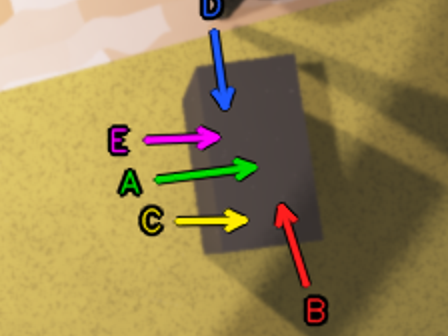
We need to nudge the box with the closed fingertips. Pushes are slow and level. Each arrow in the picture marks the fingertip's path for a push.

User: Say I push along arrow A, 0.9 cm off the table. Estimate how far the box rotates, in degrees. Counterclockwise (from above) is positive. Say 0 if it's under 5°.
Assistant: 0
